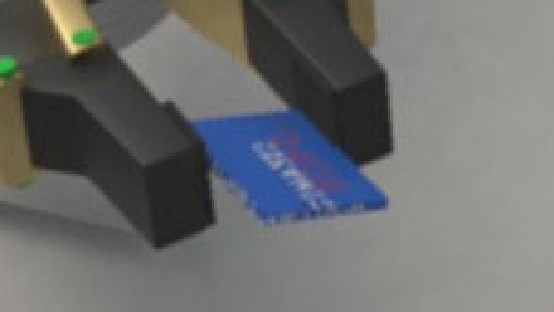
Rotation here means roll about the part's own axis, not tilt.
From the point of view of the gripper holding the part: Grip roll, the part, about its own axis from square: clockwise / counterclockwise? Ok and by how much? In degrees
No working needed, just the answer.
counterclockwise, 19 degrees
